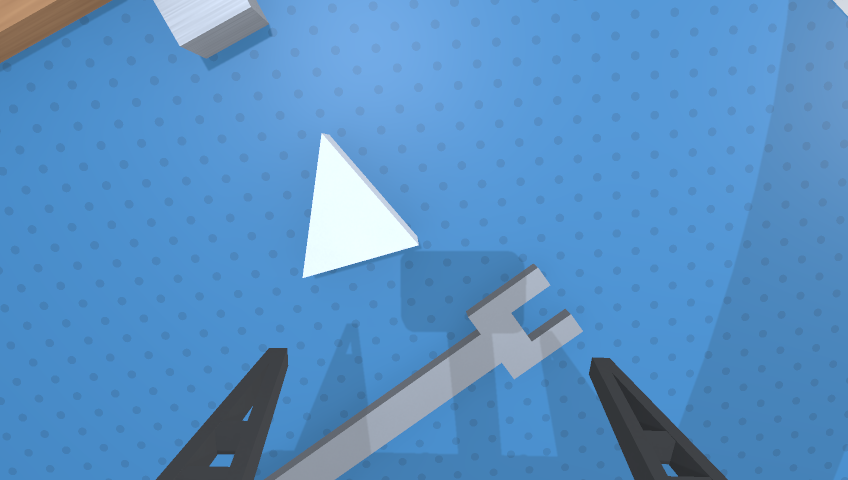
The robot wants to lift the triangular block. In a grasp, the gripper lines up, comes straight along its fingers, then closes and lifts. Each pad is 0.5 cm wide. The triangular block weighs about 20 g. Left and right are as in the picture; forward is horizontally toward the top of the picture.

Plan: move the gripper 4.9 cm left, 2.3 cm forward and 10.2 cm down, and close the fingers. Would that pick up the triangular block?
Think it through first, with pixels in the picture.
Open fingertips: [207, 207] and [384, 214]
Their height above the table: 0.4 cm
Way in: a finger hits the triangular block at [389, 238].
Answer: No

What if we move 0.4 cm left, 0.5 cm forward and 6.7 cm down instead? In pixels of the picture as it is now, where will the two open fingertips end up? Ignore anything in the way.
[314, 272] and [518, 279]

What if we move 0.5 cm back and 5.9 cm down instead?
[323, 308] and [533, 315]

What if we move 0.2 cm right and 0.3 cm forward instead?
[295, 343] and [598, 352]

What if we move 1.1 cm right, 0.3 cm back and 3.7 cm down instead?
[351, 321] and [586, 328]

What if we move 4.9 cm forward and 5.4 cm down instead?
[317, 137] and [541, 147]

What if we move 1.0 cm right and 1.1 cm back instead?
[336, 402] and [633, 410]

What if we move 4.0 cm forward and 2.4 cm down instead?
[300, 170] and [567, 181]
